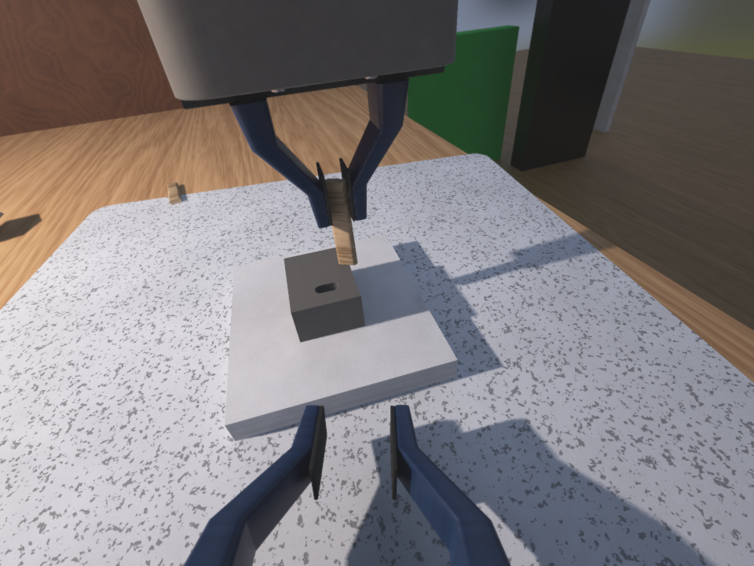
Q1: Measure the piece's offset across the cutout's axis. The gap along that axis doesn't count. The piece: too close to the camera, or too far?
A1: Too far
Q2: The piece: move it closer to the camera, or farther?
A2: Closer
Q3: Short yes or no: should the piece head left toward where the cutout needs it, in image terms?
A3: Yes
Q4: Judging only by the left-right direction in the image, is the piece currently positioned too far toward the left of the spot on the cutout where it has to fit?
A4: No
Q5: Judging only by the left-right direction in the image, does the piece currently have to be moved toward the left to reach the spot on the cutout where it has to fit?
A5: Yes
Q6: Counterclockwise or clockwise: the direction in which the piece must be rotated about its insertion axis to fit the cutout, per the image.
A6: counterclockwise
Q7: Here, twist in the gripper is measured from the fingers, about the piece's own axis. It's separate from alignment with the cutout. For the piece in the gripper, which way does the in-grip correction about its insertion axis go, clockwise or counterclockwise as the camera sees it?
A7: counterclockwise
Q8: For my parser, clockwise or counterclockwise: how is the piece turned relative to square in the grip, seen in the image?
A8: clockwise
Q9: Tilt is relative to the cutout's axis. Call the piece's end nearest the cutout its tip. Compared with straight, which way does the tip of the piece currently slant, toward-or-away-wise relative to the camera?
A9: Toward the camera
